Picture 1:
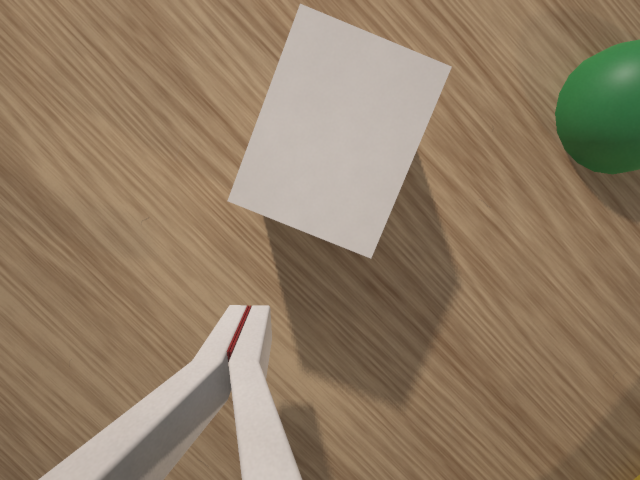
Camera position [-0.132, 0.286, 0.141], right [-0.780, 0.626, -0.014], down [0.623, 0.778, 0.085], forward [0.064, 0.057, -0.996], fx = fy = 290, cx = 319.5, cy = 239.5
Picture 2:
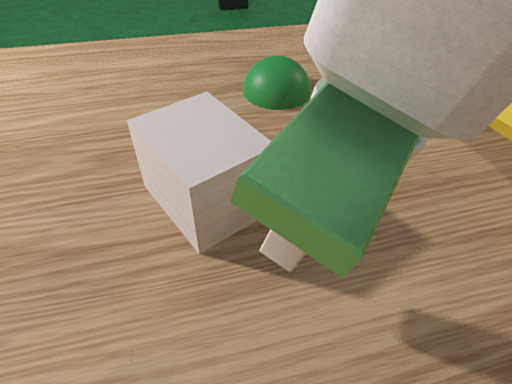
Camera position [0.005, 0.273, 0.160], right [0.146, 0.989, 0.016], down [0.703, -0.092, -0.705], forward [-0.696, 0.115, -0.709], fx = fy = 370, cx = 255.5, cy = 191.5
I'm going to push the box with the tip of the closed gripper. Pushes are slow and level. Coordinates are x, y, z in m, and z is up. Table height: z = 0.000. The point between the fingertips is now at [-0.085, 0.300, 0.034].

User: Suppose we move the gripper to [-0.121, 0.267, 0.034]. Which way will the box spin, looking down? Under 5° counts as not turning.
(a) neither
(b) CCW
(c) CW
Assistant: c
